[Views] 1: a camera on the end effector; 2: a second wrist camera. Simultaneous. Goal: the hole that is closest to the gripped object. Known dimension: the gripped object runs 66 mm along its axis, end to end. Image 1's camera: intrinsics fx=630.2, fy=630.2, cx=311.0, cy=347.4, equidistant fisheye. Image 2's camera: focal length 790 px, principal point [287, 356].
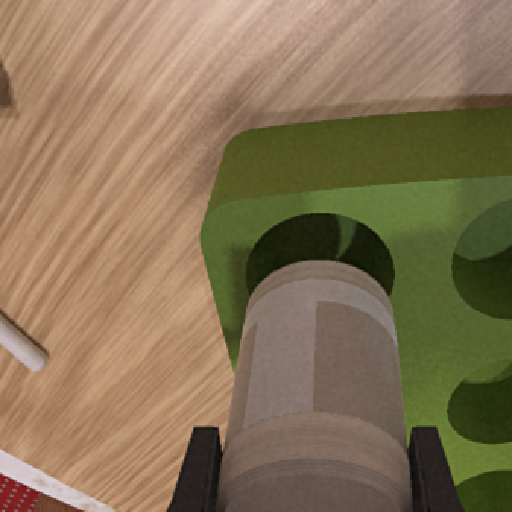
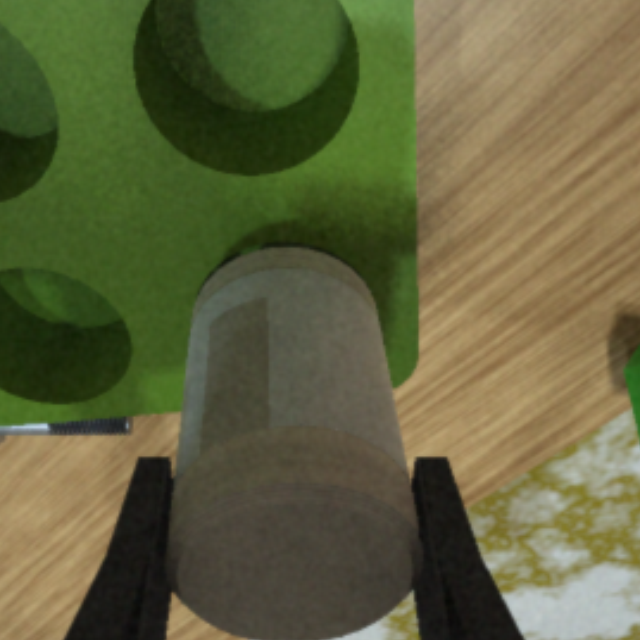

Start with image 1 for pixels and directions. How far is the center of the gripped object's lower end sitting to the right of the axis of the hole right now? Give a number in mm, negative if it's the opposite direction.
0
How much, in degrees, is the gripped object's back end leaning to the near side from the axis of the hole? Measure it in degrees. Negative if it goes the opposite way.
-1
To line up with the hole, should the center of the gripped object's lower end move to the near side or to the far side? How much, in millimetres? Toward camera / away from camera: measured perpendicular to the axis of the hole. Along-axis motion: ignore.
6 mm to the near side
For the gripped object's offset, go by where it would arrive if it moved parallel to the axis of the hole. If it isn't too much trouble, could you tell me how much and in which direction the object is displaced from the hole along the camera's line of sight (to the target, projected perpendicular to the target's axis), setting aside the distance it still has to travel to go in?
6 mm away from the camera
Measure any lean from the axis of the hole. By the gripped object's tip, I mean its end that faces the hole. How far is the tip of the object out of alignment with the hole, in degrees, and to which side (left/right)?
2 degrees, right
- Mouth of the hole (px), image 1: [320, 278]
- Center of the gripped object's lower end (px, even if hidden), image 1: [319, 317]
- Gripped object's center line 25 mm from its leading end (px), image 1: [318, 382]
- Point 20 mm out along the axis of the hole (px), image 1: [321, 323]
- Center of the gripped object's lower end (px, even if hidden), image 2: [284, 321]
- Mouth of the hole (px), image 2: [284, 318]
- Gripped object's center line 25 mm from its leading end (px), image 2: [287, 399]
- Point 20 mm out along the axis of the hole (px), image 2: [283, 376]
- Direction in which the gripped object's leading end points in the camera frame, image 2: [-0.03, -0.63, 0.77]
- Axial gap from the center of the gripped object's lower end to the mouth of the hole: 9 mm
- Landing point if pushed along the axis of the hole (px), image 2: [284, 296]
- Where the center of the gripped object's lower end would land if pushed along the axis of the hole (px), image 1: [319, 297]
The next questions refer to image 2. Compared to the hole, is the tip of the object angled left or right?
Left.
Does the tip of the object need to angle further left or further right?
Further right
